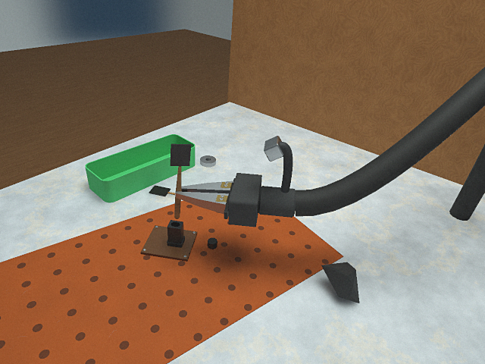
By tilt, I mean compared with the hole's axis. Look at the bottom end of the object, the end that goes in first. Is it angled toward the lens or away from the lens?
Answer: away

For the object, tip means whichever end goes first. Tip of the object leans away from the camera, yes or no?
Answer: Yes

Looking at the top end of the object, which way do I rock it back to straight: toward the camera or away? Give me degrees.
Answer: Away from the camera, 4°

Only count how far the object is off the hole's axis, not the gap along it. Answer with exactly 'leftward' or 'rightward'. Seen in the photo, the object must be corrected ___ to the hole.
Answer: leftward

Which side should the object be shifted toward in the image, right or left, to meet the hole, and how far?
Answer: Left, 3.1 mm

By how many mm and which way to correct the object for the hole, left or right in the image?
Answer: 3.1 mm left

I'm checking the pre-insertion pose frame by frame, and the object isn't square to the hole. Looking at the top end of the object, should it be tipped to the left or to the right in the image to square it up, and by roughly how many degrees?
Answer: To the left, about 4°

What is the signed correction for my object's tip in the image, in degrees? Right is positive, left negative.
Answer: 4°

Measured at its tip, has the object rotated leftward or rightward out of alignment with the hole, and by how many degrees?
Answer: Leftward, 4°
